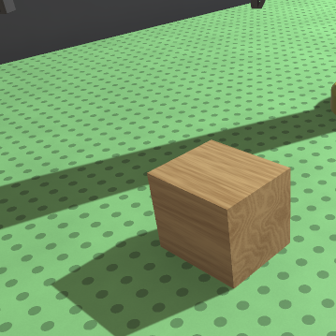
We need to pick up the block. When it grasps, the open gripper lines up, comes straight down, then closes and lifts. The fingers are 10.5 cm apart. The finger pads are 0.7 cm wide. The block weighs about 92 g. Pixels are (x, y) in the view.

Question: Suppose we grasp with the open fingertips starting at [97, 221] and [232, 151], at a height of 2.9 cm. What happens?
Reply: The fingers miss it, and close on air.
